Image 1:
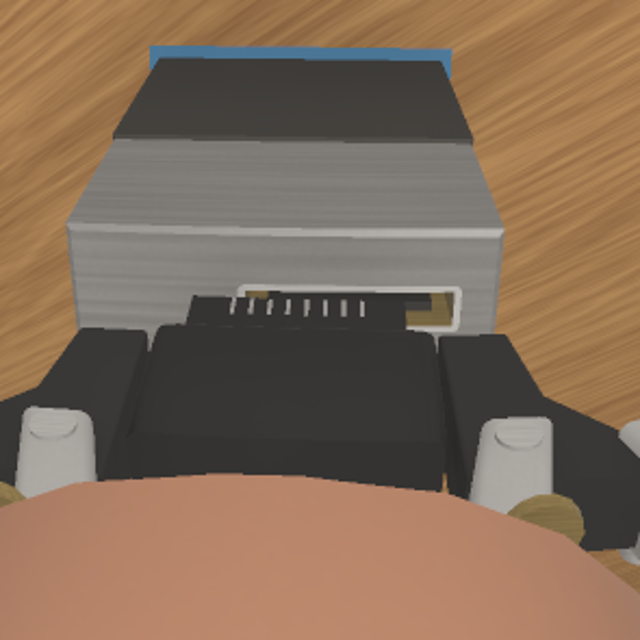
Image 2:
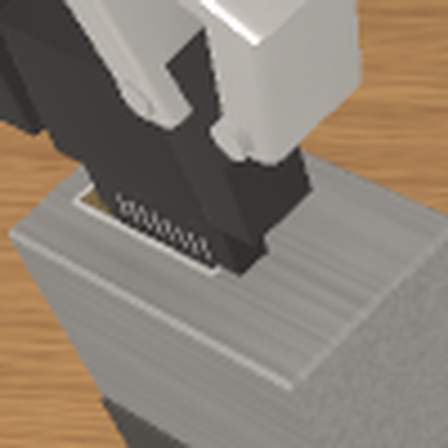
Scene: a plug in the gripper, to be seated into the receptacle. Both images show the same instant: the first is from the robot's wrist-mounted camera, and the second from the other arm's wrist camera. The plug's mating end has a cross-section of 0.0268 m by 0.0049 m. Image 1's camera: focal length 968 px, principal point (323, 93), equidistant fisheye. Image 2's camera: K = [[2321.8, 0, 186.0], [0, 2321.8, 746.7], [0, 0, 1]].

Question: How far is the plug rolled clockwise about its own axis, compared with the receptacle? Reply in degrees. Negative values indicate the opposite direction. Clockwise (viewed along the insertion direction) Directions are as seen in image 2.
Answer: 0
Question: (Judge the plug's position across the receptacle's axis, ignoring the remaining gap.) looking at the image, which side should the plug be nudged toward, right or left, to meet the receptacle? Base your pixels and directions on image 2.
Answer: left
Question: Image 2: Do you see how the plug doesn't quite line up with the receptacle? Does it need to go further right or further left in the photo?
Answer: It needs to go further left.
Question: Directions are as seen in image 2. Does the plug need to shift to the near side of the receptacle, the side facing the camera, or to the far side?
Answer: far
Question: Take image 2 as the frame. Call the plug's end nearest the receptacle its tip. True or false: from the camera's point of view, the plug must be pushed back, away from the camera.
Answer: True
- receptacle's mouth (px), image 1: (349, 309)
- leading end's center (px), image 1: (298, 313)
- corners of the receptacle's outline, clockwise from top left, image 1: (244, 290), (454, 292), (452, 326), (245, 324)
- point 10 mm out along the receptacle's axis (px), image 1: (351, 350)
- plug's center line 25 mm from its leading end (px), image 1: (287, 442)
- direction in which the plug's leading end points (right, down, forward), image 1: [0.02, -0.35, 0.94]
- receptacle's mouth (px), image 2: (158, 220)
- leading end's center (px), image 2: (183, 228)
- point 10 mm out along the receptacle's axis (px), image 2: (127, 161)
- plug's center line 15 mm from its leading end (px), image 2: (143, 133)
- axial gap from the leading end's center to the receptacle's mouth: 2.0 mm
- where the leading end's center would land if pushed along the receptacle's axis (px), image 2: (189, 239)
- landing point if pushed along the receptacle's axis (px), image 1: (298, 305)
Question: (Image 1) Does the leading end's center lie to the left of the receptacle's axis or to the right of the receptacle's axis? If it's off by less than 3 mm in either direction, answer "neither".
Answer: left
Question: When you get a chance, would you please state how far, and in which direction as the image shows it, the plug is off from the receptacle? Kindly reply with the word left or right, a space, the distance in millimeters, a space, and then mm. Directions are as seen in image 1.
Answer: left 6.6 mm
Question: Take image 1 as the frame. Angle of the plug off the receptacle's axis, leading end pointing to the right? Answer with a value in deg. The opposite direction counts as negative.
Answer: 1
